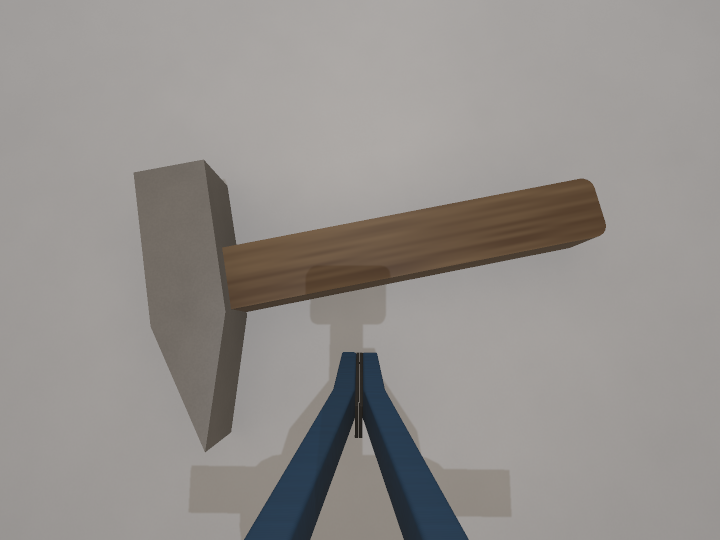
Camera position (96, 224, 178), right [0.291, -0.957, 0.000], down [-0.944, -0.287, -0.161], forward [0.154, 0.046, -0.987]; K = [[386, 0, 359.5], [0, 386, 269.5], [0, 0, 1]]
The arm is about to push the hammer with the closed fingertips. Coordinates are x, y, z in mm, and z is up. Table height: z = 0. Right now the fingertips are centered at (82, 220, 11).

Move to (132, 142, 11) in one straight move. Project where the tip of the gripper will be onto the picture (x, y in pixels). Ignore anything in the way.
(566, 306)

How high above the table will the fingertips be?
11 mm

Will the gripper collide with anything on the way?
No.

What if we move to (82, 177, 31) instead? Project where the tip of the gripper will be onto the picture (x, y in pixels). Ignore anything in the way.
(473, 407)
